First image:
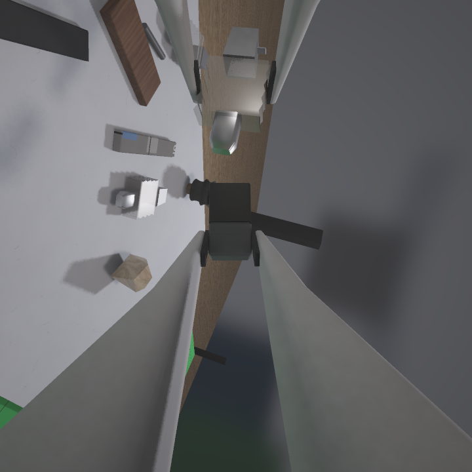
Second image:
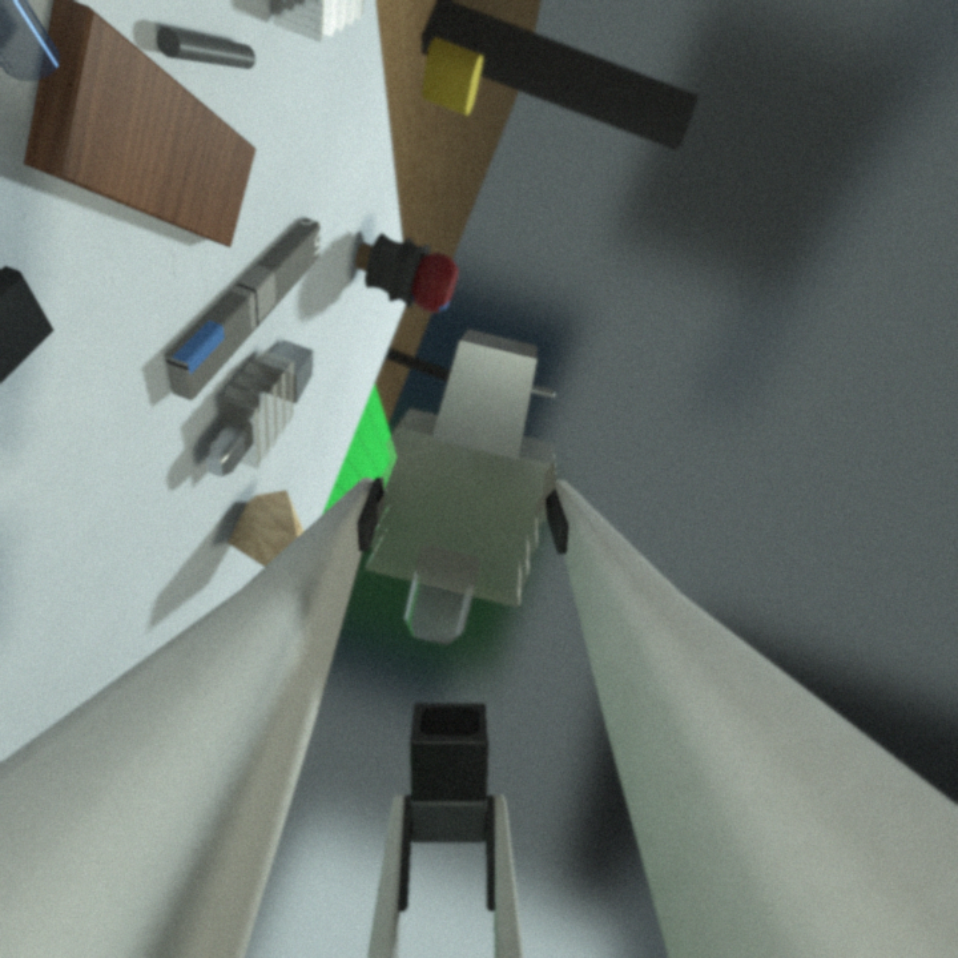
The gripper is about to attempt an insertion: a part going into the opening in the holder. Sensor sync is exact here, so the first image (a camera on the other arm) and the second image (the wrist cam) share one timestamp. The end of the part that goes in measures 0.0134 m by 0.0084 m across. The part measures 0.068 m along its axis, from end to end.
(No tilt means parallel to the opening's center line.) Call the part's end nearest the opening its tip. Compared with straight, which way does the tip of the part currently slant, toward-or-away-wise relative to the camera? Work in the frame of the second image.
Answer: Away from the camera

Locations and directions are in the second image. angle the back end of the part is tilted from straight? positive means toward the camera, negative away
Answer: +3.6°

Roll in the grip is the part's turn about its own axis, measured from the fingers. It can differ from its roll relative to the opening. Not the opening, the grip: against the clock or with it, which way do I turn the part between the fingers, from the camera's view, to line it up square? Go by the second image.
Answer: against

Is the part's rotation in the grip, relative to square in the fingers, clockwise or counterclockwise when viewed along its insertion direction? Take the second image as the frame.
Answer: Clockwise

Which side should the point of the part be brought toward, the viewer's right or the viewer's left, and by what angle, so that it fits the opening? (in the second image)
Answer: The viewer's right, 11.2°

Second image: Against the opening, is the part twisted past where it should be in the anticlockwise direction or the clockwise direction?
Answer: clockwise

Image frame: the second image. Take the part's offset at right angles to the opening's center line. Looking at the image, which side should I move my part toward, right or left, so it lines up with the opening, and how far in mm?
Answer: Right, 4.2 mm

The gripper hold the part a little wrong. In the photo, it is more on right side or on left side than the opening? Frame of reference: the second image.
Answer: Left side

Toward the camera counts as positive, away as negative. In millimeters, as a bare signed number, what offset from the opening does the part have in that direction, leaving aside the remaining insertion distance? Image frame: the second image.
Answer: -4.5
